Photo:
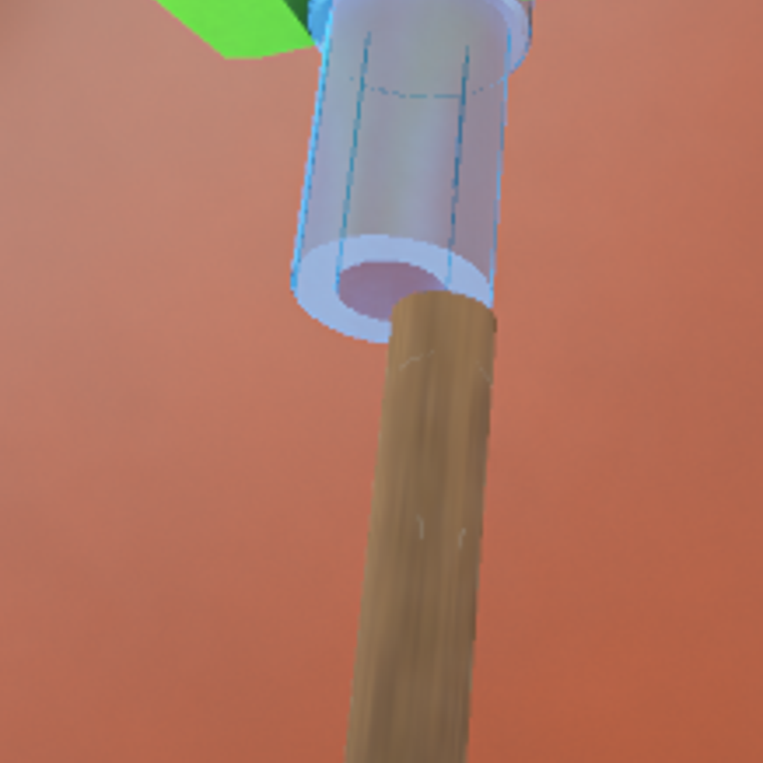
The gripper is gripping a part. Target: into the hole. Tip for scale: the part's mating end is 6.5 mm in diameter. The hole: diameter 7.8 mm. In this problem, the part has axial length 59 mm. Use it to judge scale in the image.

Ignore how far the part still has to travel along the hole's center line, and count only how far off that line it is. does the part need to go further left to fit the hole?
yes
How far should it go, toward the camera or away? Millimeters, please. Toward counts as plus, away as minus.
-12 mm
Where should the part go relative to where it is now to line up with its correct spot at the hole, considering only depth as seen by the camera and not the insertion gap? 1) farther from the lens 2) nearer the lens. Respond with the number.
1
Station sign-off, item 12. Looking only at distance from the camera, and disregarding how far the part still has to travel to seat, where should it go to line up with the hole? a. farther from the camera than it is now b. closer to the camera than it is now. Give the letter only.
a
